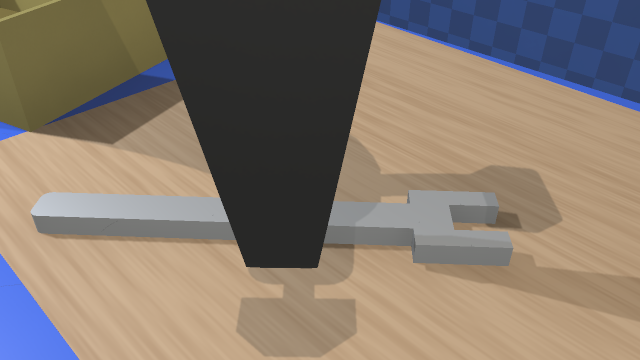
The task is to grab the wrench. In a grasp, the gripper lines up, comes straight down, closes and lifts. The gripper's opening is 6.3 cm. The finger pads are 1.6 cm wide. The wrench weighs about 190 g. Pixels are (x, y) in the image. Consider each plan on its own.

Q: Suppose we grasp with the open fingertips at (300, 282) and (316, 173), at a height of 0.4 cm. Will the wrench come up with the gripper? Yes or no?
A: Yes

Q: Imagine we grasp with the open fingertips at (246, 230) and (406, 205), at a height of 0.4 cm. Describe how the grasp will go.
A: A finger hits the wrench on the way in.

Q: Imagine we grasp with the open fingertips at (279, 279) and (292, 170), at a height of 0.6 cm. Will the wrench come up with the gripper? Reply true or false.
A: true

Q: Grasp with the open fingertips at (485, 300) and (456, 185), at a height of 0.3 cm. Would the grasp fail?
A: No.

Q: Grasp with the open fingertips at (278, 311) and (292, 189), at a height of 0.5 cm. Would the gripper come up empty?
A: No.

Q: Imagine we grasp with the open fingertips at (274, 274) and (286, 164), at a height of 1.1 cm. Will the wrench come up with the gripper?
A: No
